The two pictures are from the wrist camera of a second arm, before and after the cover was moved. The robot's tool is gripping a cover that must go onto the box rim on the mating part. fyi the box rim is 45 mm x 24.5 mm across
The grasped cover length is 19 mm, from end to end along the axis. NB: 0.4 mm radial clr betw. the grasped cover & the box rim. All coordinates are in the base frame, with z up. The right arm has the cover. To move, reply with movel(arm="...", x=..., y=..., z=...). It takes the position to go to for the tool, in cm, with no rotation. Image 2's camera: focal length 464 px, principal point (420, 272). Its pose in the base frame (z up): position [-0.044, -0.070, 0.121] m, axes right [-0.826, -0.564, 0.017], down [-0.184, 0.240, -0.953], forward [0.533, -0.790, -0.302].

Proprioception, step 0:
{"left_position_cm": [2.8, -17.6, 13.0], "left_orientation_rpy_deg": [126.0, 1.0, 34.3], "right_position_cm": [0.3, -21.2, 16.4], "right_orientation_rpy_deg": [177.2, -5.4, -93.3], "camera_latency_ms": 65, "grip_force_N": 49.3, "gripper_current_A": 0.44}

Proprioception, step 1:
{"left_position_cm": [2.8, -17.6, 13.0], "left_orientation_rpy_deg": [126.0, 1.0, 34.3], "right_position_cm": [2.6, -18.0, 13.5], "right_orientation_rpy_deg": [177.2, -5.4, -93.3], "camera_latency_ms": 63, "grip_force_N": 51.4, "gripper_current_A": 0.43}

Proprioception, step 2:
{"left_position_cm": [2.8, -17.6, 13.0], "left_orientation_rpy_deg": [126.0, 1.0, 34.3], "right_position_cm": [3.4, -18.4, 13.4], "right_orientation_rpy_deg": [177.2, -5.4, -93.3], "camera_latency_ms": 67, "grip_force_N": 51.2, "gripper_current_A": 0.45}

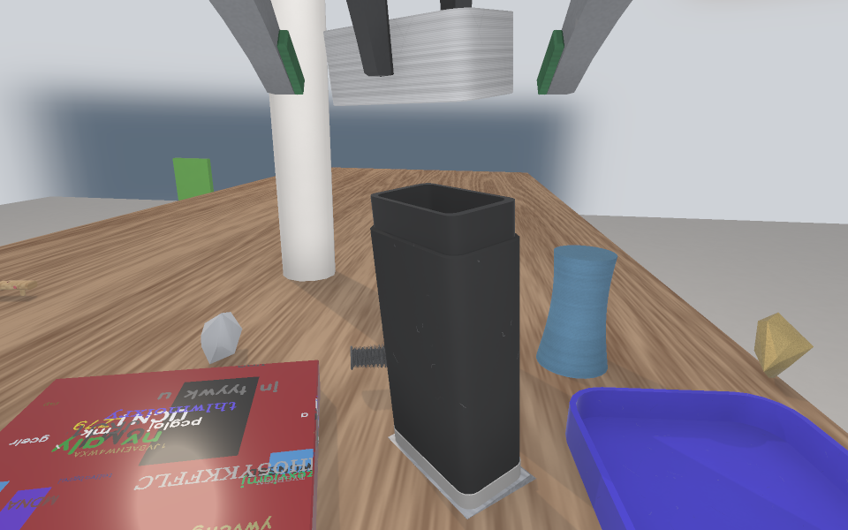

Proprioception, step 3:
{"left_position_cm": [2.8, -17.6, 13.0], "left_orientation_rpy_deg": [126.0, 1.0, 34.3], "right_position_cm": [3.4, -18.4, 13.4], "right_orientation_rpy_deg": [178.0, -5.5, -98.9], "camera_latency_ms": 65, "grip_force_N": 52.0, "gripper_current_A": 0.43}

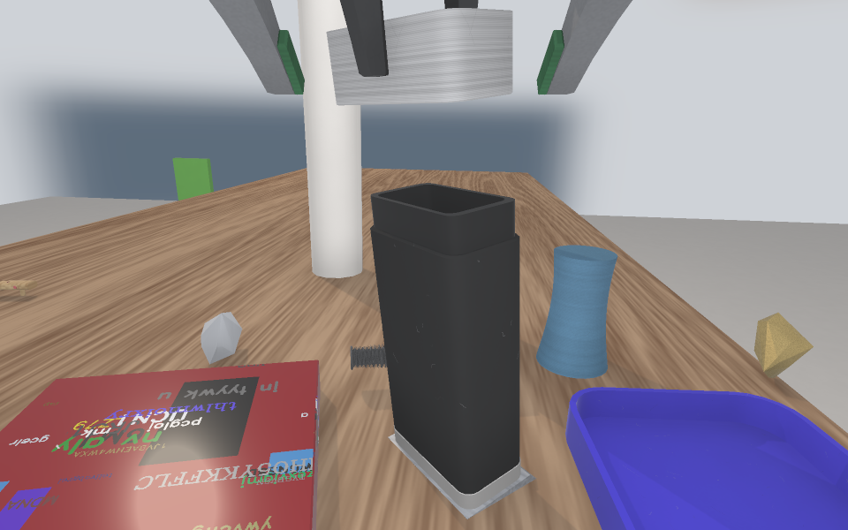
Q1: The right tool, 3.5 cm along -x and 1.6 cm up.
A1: movel(arm="right", x=-0.1, y=-18.4, z=15.0)
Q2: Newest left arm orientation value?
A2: [126.0, 1.0, 34.3]
